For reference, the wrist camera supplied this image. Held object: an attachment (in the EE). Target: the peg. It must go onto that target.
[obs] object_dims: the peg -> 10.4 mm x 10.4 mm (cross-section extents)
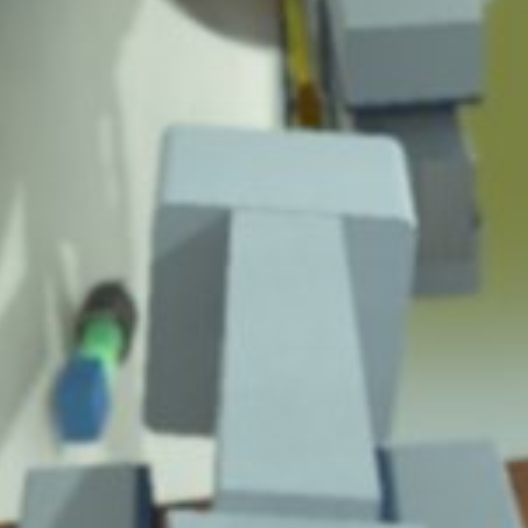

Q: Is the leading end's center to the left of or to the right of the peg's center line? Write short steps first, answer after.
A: Leading end at [273, 240], peg at [416, 214]
Gap along the axis ≈ 7.4 mm
Pushed straight on, it lands at [269, 202]
Its miss has a component of 143.2 px to the left
Scale that way ≈ 11.2 px/mm
Offset = 143.2 / 11.2 = 12.8 mm
Answer: Left

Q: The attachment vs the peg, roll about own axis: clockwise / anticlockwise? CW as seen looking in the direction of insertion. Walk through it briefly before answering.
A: Across its leading end, its midline runs from [155, 232] to [390, 248]
Matched to the peg, that would run from [155, 247] to [391, 234]
So it's rolled about 8° clockwise
Answer: Clockwise

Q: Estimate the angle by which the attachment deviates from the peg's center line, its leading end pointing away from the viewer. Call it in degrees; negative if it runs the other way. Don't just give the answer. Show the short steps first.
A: If it were straight, the attachment would be seen about 27° from end-on
It's seen about 24° from end-on
Its back end leans 27 - 24 = 3° toward the viewer, so its leading end points away from the viewer
Answer: 3

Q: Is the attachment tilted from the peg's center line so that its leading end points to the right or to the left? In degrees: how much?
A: 1° right

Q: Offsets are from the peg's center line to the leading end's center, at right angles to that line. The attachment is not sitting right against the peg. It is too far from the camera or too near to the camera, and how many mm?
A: Too near to the camera, by 3.6 mm.

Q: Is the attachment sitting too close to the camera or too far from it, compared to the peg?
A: Too close
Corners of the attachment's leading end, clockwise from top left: [161, 120], [404, 137], [377, 353], [149, 338]
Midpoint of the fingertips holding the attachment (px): [265, 524]
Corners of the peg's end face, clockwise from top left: [357, 165], [474, 157], [473, 262], [360, 270]
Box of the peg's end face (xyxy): [357, 157, 474, 270]
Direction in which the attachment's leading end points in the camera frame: [0.01, -0.52, 0.85]
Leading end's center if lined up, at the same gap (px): [425, 253]
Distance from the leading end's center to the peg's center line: 13.3 mm
